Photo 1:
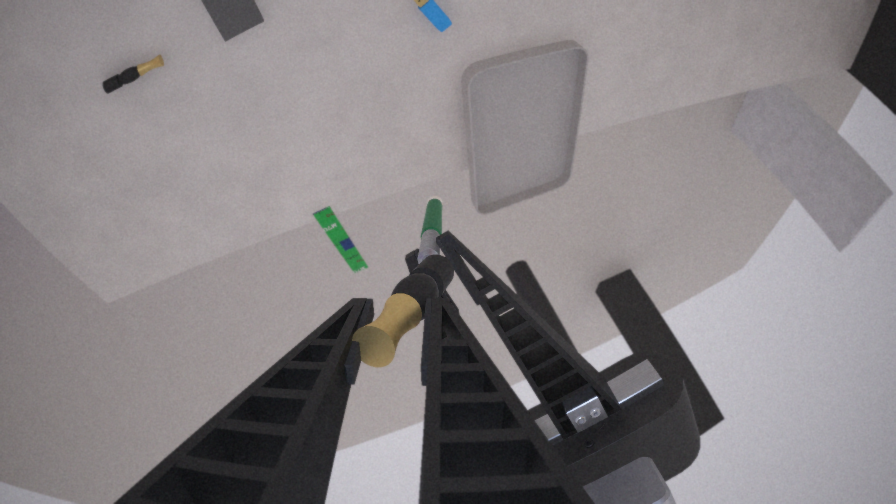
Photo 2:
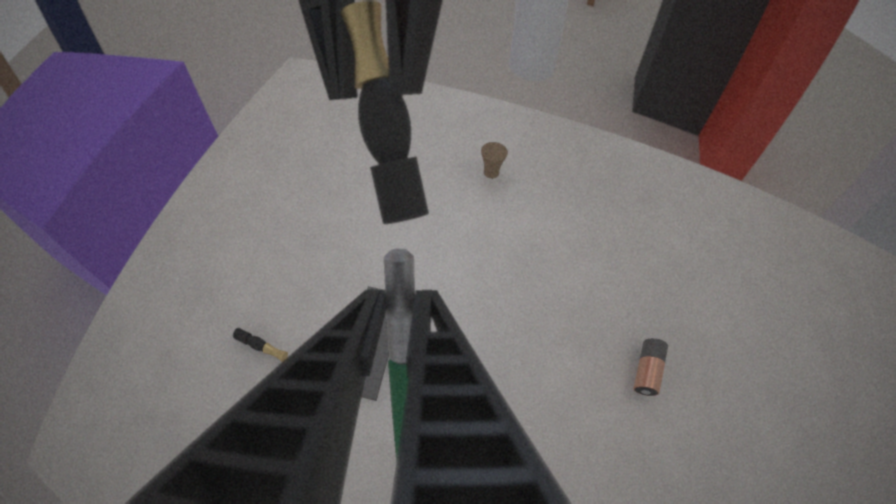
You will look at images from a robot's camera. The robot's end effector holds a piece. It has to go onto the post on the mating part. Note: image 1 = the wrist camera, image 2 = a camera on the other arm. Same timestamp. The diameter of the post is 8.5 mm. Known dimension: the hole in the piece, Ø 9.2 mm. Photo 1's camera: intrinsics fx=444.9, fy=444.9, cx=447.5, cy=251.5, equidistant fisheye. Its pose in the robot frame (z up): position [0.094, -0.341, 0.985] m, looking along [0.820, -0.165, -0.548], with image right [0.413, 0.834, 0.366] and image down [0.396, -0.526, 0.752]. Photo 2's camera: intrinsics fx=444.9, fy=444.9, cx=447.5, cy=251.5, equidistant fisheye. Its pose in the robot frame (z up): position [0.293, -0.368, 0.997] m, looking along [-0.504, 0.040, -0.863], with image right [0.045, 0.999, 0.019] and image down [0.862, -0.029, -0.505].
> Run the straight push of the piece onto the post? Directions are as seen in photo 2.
Not yet. Swing the piece's back end 11° right and 9° to the near side, pivoting on its leading end. Shift the piece 2.3 mm left and 2.7 mm to the far side. Then push it straight on.
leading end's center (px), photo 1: x=437, y=270
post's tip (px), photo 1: x=428, y=260
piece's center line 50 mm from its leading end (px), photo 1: x=386, y=330
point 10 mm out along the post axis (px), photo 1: x=427, y=269
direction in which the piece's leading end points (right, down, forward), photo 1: [0.24, -0.27, 0.93]
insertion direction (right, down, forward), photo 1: [-0.01, -0.28, 0.96]
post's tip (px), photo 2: x=398, y=250
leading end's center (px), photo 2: x=406, y=219
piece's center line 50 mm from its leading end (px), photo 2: x=367, y=39
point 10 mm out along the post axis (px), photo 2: x=397, y=215
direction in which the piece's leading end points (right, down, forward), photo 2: [0.21, 0.96, 0.17]
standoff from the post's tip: 9.6 mm
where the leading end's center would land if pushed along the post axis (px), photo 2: x=407, y=253
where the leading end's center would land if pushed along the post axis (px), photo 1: x=437, y=262
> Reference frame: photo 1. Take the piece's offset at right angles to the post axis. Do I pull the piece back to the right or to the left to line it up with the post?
left
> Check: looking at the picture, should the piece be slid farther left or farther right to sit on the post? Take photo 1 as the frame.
Farther left
